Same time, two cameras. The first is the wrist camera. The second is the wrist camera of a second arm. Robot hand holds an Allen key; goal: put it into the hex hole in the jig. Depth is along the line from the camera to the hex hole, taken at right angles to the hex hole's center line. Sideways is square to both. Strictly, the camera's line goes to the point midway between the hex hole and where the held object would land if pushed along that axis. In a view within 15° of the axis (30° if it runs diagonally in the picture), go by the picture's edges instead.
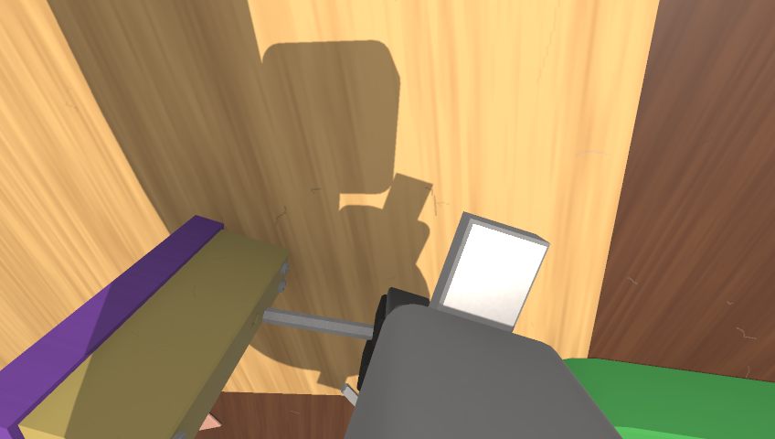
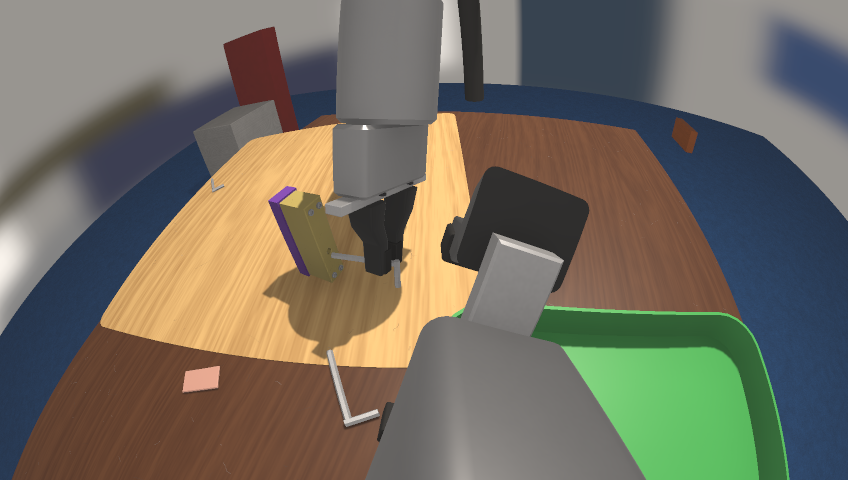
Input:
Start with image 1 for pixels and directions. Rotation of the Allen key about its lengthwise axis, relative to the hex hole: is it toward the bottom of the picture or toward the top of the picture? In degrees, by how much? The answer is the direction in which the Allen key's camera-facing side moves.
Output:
Unclear from this view: probably between 30° up and 0°. I'd look again from closer, or from another side.
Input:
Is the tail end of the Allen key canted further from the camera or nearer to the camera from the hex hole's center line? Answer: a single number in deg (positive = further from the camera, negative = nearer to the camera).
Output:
-9
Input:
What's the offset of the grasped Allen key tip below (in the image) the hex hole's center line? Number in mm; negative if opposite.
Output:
-3
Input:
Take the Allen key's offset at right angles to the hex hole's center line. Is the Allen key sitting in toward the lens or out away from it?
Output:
out
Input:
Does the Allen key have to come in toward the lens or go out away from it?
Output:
in
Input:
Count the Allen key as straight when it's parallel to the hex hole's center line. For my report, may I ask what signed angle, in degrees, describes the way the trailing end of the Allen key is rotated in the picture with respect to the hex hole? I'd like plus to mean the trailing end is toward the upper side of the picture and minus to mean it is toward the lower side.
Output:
+7°
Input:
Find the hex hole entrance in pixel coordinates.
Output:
(254, 321)
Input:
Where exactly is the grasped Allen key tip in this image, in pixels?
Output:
(264, 314)
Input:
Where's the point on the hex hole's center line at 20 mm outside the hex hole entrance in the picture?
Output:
(315, 339)
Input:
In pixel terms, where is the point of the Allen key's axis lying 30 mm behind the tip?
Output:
(355, 329)
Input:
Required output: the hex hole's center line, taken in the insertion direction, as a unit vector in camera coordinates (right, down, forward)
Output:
[-0.95, -0.30, -0.03]
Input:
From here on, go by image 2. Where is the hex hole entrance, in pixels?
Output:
(329, 251)
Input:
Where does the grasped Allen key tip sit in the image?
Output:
(332, 255)
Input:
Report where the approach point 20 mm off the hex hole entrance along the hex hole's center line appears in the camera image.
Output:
(350, 257)
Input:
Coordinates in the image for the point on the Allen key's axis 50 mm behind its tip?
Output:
(393, 263)
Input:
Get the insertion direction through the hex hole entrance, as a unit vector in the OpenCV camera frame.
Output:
[-0.90, -0.22, 0.38]
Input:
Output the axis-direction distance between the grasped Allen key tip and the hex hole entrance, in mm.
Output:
2 mm
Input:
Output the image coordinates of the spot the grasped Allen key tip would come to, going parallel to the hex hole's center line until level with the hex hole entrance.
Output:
(330, 254)
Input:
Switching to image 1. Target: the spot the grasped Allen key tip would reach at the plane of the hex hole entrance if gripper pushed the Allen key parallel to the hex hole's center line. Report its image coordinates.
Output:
(259, 313)
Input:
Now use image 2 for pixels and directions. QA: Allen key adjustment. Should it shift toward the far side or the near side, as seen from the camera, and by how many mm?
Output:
Near side, 3 mm
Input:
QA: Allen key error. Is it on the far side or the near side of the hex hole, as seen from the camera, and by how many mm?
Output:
Far side, 3 mm
